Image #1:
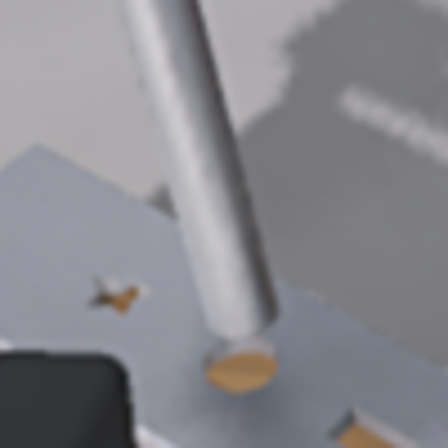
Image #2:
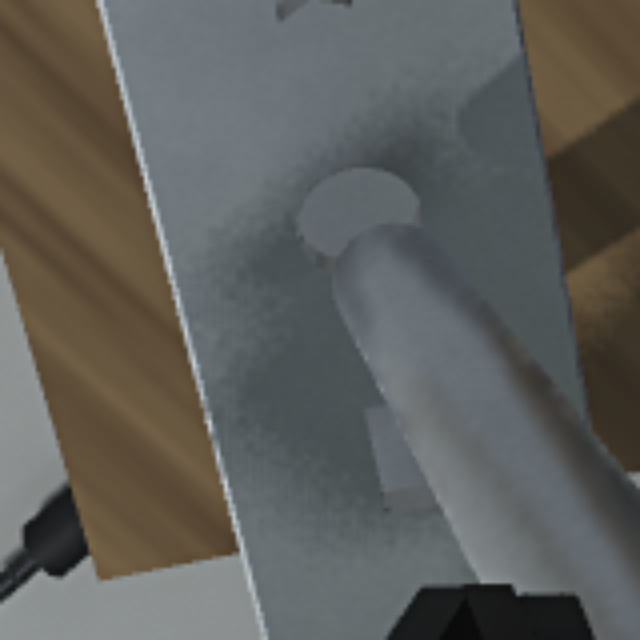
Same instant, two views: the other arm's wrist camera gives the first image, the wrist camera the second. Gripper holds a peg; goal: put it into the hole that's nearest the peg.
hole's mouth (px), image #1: [241, 363]
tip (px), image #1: [245, 319]
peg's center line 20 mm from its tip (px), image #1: [205, 172]
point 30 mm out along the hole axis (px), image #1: [212, 175]
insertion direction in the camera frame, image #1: [-0.05, 0.75, 0.66]
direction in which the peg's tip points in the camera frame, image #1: [0.11, 0.86, 0.50]
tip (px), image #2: [392, 281]
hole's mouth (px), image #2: [360, 224]
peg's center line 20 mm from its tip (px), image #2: [459, 383]
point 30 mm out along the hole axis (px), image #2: [441, 485]
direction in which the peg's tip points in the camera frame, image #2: [-0.01, -0.11, 0.99]
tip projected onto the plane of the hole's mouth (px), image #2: [376, 229]
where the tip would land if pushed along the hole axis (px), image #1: [251, 360]
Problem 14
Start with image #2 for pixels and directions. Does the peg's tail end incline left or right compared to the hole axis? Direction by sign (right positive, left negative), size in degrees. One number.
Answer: 5
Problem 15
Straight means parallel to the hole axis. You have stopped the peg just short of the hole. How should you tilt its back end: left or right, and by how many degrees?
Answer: Left, 5°
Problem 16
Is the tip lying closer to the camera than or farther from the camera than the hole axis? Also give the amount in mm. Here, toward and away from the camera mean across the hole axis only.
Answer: 0.8 mm farther
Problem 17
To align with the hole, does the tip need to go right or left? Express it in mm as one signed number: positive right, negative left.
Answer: -0.9
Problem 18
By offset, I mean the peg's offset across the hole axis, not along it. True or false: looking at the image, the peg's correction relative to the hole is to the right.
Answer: False
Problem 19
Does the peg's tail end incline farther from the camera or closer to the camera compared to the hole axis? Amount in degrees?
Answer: 13° closer
